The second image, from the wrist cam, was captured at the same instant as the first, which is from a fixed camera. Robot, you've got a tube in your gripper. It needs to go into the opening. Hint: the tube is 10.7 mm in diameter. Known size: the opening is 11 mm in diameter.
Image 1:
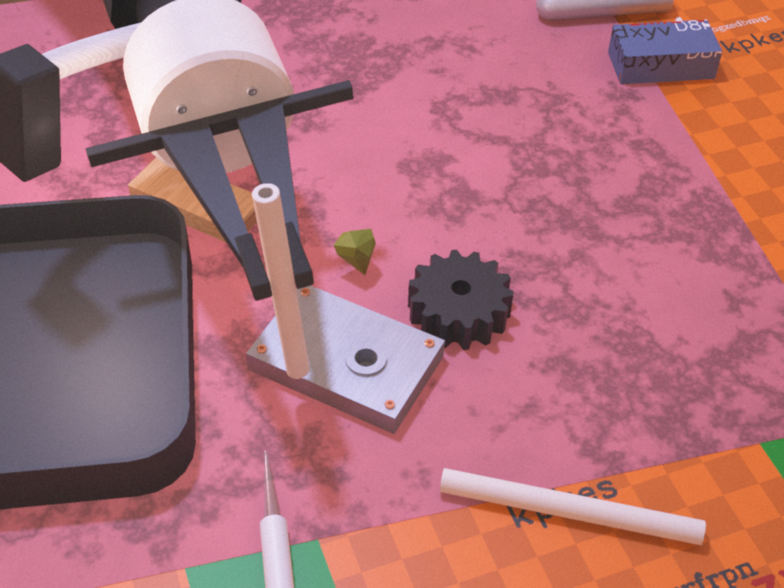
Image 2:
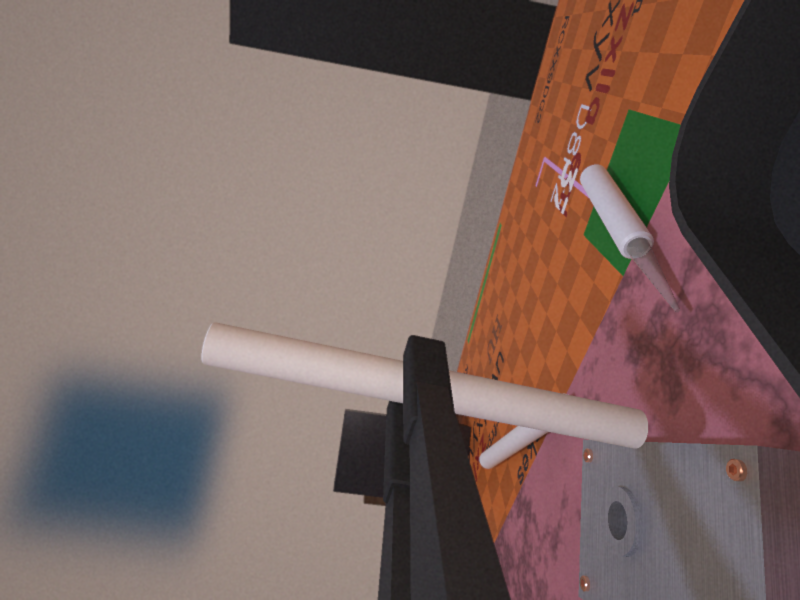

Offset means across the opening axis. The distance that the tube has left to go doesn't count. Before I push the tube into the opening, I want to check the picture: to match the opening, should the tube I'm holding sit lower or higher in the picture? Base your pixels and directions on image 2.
lower
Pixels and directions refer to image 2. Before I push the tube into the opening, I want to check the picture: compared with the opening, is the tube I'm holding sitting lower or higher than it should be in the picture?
higher
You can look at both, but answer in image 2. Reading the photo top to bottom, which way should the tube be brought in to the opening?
Toward the bottom
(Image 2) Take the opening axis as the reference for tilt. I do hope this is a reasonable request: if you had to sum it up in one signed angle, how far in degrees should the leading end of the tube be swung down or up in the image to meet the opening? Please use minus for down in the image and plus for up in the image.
+3.1°
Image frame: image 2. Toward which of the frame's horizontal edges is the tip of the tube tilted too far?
Toward the bottom edge
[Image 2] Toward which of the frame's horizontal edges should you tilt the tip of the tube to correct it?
Toward the top edge
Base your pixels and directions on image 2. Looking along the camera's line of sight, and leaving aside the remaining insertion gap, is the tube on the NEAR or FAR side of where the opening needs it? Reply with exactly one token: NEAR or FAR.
NEAR
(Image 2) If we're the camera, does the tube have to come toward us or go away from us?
away from us
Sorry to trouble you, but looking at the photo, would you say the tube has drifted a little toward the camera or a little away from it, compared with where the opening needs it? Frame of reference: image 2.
toward
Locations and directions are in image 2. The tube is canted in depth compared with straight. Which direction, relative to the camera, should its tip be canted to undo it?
Toward the camera
